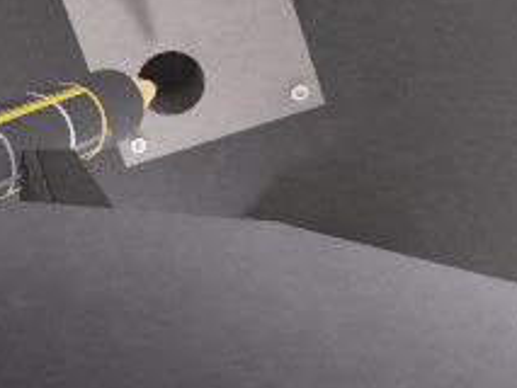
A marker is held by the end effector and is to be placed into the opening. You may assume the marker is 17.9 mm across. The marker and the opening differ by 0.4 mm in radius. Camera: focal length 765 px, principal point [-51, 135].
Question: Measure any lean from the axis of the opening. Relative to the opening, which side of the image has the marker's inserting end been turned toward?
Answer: Right

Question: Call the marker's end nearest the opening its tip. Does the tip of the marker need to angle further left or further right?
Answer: Further left

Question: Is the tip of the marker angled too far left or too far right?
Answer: Too far right

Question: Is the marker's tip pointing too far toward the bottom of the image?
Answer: Yes

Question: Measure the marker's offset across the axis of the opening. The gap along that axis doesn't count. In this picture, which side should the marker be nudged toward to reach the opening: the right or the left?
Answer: It should be nudged toward the right.

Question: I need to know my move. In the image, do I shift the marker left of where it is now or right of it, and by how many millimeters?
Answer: Right of it, 4.3 mm

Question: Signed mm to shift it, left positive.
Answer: -4.3 mm
